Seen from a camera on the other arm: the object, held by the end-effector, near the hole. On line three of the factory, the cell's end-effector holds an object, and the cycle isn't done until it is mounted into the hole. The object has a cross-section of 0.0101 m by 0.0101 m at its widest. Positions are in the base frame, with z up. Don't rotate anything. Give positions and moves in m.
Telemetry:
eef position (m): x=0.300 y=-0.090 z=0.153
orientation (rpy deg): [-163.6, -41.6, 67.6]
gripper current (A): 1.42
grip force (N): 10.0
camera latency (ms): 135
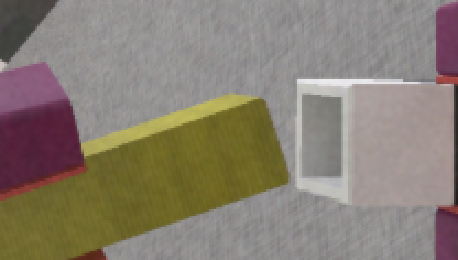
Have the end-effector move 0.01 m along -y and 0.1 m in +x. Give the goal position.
x=0.400 y=-0.100 z=0.153
